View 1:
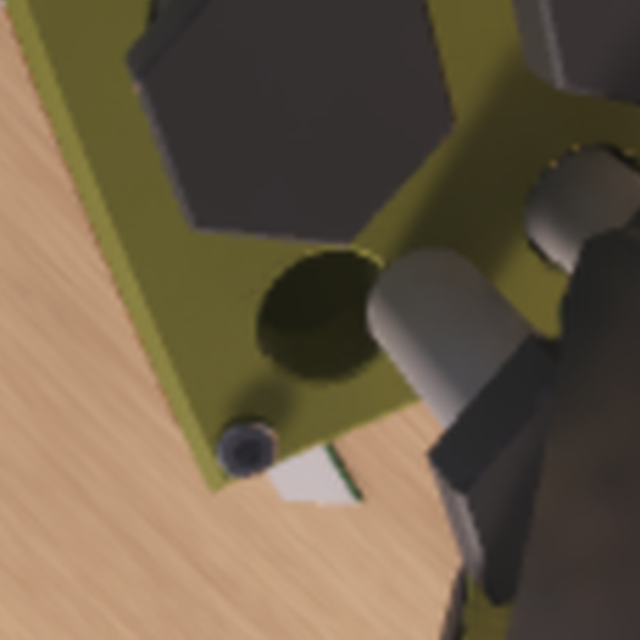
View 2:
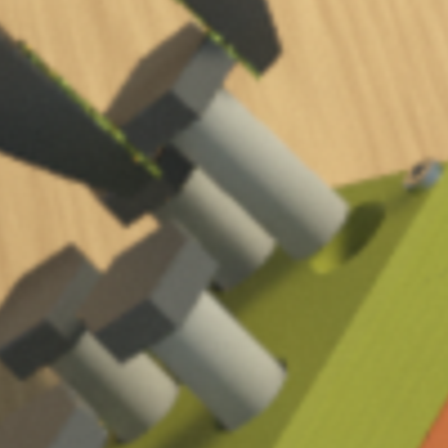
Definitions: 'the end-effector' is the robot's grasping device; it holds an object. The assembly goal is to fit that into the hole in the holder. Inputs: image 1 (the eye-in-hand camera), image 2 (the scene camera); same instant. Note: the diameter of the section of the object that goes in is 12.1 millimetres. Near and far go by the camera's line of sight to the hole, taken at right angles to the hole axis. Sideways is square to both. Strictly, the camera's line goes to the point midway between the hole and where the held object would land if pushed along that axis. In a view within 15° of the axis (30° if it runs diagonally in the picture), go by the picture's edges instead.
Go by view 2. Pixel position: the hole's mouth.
(348, 235)
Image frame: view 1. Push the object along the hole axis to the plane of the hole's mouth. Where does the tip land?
(424, 302)
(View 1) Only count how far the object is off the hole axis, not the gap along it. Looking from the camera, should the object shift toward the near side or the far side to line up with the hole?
Near side
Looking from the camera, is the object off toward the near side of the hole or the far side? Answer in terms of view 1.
Far side
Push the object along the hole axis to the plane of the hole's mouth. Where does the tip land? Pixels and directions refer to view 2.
(320, 231)
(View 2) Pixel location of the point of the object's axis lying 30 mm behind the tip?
(186, 104)
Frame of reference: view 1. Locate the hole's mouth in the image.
(330, 318)
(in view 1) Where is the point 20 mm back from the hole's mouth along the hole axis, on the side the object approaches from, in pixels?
(394, 420)
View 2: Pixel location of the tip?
(318, 230)
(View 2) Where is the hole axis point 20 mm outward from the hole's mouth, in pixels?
(262, 147)
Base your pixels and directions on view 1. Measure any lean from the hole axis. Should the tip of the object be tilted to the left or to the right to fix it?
The tip should be tilted to the right.
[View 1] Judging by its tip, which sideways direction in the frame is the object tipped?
Left
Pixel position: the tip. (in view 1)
(425, 303)
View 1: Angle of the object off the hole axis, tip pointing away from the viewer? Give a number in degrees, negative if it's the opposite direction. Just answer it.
+1
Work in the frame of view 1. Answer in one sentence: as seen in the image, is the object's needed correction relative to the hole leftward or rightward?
Its needed correction is leftward.
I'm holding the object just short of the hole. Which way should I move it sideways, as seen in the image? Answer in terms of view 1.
Left.
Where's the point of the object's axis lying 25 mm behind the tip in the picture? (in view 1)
(529, 421)
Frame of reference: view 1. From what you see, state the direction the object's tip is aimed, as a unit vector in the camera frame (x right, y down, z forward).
[-0.45, -0.44, 0.78]
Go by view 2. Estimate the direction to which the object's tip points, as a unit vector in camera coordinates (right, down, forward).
[0.72, 0.69, 0.13]
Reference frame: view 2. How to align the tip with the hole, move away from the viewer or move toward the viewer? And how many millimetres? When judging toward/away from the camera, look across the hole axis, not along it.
toward, 9 mm
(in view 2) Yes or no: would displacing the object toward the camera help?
Yes
